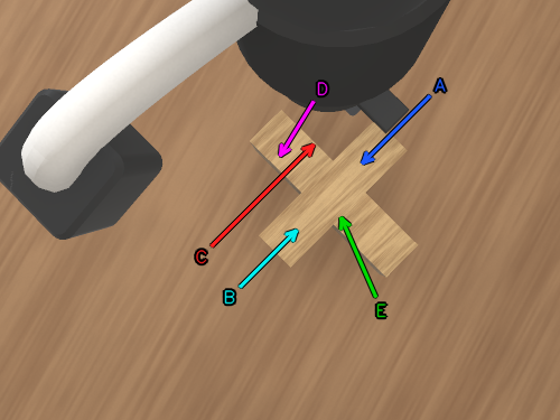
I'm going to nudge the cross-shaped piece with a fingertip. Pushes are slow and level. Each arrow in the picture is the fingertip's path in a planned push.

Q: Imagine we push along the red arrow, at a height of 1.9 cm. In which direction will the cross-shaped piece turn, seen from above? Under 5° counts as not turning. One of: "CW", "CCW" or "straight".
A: CW
